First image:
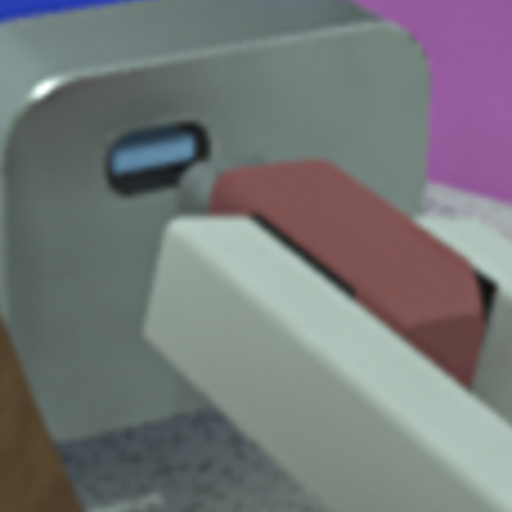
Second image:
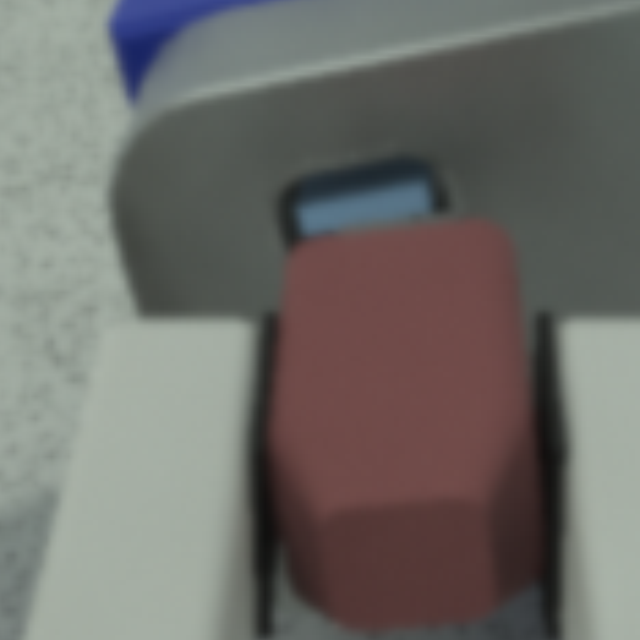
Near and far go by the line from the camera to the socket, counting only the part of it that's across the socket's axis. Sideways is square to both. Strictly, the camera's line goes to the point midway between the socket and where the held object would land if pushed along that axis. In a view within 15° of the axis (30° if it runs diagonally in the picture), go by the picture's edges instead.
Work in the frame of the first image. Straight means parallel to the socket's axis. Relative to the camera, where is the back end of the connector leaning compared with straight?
Away from the camera
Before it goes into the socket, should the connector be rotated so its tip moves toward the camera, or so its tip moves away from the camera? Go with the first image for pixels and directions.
It should be rotated so its tip moves away from the camera.
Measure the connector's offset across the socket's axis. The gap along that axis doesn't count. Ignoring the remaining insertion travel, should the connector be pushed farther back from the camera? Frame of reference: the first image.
No.
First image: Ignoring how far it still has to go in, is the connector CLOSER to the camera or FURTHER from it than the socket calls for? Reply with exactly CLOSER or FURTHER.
FURTHER
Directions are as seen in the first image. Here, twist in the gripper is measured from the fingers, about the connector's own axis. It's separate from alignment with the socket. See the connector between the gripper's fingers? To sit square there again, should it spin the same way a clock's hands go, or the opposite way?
It should spin the same way as a clock's hands, by 6.6°.
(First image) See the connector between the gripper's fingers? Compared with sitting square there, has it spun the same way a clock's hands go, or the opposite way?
It has spun the opposite way to a clock's hands, by 6.6°.
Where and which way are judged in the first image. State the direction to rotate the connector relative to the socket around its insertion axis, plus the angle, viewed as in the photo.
counterclockwise, 5.4°
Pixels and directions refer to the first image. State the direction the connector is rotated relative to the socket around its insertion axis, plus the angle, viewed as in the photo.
clockwise, 5.4°
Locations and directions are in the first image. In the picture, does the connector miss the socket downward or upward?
It misses upward in the picture.
